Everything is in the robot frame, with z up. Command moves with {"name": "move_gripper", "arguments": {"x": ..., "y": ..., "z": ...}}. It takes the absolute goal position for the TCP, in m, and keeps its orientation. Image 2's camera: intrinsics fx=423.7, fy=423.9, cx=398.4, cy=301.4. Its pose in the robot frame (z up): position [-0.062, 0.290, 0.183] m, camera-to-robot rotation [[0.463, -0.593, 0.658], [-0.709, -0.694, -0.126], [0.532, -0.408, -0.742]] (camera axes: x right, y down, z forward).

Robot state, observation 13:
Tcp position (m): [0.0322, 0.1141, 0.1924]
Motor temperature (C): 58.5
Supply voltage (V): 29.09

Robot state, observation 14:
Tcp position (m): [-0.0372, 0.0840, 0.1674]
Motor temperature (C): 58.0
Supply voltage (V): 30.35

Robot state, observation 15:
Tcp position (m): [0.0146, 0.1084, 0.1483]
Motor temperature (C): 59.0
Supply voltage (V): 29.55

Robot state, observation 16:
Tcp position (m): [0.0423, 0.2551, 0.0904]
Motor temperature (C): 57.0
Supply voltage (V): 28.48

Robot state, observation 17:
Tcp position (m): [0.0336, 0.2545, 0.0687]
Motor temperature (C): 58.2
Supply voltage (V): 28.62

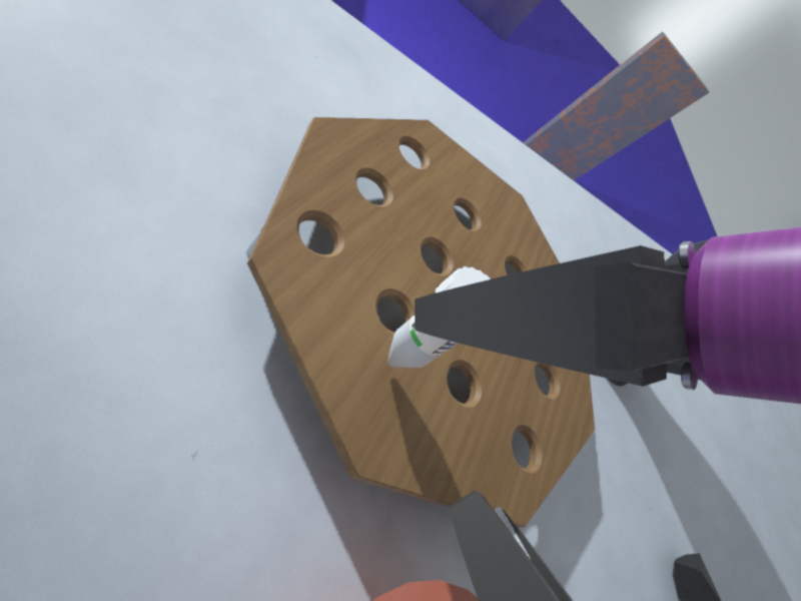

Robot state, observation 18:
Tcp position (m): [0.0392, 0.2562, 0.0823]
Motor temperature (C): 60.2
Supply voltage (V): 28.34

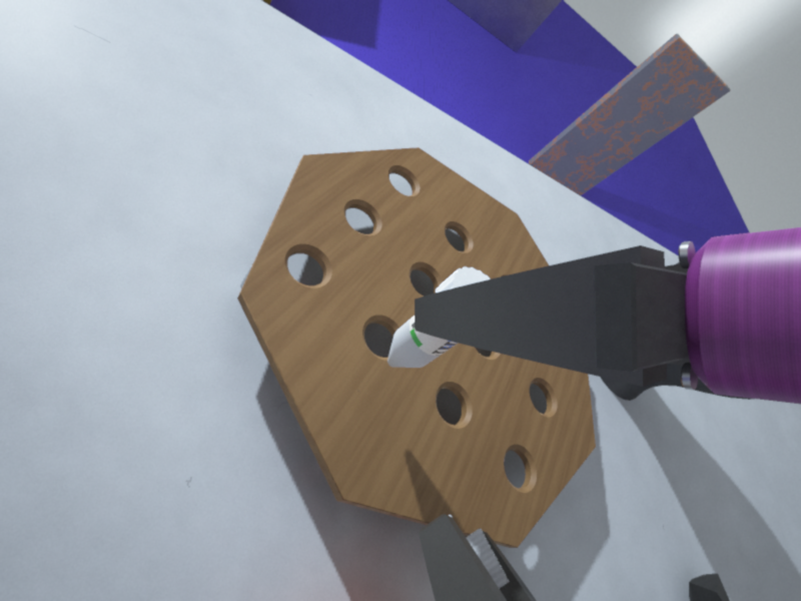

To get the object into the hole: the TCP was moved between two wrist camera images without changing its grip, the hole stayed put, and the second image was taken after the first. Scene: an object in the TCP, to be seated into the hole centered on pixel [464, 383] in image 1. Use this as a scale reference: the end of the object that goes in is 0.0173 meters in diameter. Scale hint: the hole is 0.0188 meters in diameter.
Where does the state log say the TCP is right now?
[0.0392, 0.2562, 0.0823]
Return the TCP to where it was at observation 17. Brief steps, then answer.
Now at [0.0392, 0.2562, 0.0823]
Move by [-0.0056, -0.0017, -0.0136]
x: 0.0392 - 0.0056 = 0.0336
y: 0.2562 - 0.0017 = 0.2545
z: 0.0823 - 0.0136 = 0.0687
So: {"name": "move_gripper", "arguments": {"x": 0.0336, "y": 0.2545, "z": 0.0687}}
